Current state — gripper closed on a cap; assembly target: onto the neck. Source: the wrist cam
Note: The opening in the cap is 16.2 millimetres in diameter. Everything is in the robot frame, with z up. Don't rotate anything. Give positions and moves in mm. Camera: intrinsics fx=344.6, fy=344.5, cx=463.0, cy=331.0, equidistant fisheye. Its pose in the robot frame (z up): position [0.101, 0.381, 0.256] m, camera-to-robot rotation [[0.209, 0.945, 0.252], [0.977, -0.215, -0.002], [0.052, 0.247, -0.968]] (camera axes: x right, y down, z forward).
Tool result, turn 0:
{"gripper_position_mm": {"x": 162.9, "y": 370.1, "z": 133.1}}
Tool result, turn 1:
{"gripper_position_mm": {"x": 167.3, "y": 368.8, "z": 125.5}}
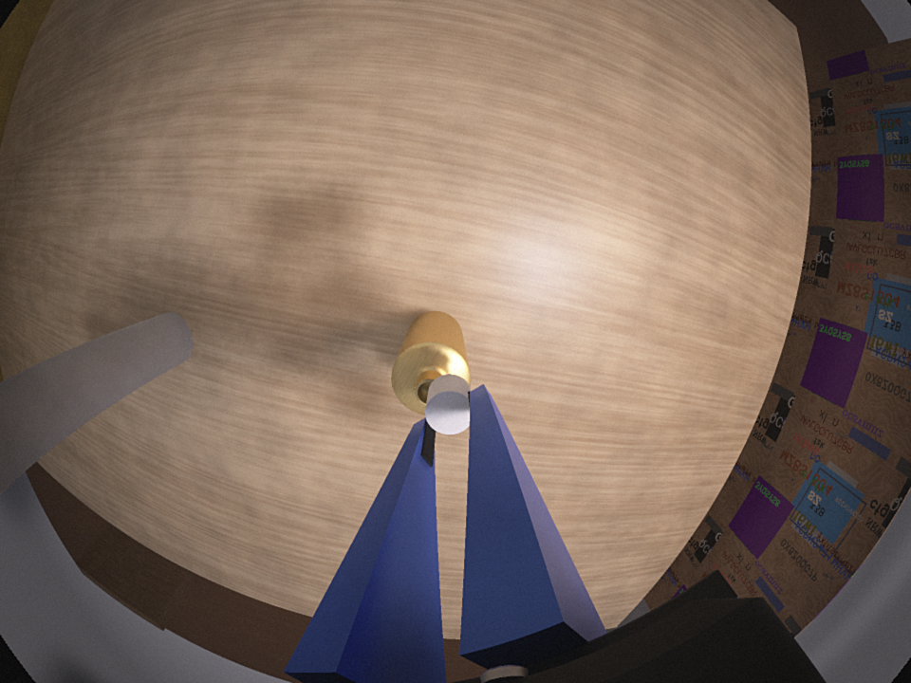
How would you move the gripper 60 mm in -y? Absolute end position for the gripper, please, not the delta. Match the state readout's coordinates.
{"x": 167.3, "y": 308.8, "z": 125.5}

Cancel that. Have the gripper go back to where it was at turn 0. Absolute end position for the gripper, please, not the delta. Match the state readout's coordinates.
{"x": 162.9, "y": 370.1, "z": 133.1}
